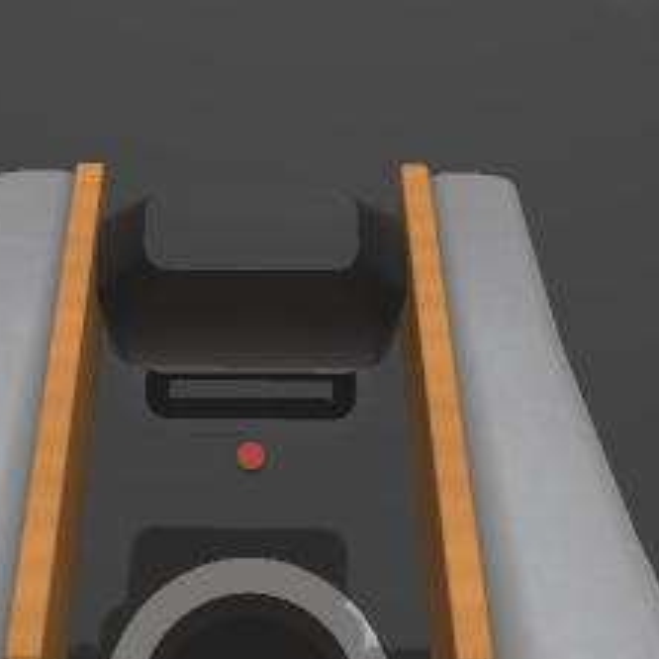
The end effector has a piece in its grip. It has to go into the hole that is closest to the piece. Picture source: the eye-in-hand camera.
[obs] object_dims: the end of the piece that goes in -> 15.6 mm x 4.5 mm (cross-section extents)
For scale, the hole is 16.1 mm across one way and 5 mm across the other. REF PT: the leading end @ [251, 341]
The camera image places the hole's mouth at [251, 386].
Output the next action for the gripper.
It's lined up and straight, so push it straight in.
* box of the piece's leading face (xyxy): [139, 310, 363, 374]
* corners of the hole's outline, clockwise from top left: [146, 353], [355, 355], [356, 420], [144, 418]
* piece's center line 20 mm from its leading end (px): [251, 253]
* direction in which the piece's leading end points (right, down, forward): [0.01, 0.45, 0.89]
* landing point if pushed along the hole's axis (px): [250, 388]
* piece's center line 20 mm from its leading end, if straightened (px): [252, 253]
